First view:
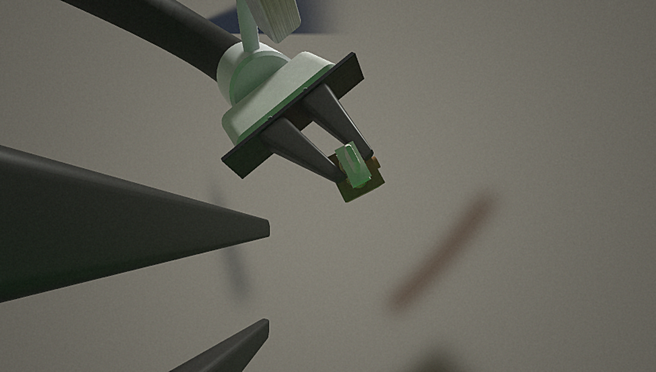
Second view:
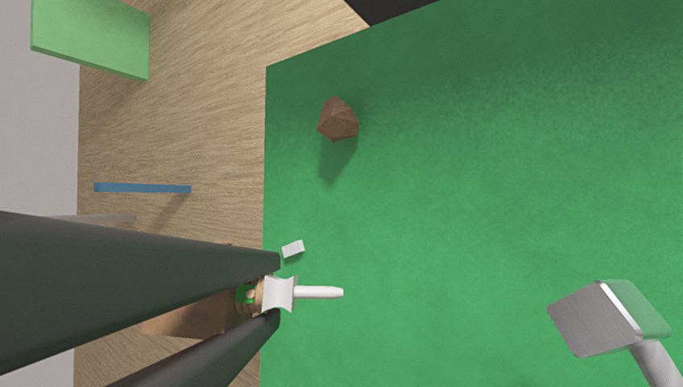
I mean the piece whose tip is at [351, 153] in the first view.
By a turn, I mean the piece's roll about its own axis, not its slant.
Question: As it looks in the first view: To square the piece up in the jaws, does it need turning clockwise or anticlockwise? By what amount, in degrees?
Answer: anticlockwise, 14°
